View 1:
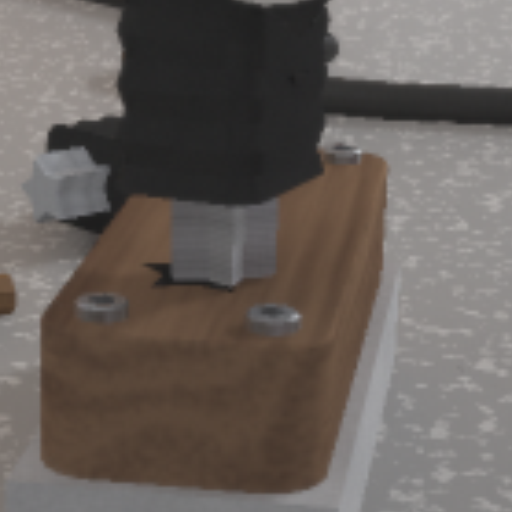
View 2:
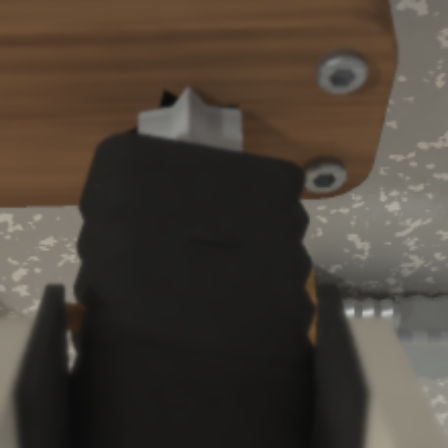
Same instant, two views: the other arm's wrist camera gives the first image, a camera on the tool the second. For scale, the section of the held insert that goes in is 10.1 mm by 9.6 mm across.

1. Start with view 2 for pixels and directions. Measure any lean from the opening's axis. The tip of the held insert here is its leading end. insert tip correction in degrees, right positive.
-2
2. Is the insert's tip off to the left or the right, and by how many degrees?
The right, 2°
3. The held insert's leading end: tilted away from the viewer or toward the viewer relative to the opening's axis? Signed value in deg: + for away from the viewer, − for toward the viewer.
-1
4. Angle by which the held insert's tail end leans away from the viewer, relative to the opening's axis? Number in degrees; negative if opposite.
1
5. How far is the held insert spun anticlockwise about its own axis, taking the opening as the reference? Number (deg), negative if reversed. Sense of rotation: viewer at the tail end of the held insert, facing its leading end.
-16
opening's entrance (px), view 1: (201, 273)
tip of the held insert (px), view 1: (219, 273)
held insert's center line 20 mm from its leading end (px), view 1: (224, 62)
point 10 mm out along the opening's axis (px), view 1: (203, 171)
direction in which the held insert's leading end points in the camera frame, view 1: [-0.02, 0.94, 0.34]
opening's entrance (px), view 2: (185, 132)
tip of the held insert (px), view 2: (190, 121)
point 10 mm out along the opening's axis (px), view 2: (188, 211)
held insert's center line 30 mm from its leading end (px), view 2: (190, 391)
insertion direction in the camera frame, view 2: [-0.03, -0.86, 0.51]
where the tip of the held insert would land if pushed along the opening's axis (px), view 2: (190, 119)
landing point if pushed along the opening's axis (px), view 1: (219, 276)
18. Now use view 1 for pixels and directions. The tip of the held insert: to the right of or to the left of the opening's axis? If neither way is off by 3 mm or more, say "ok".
ok
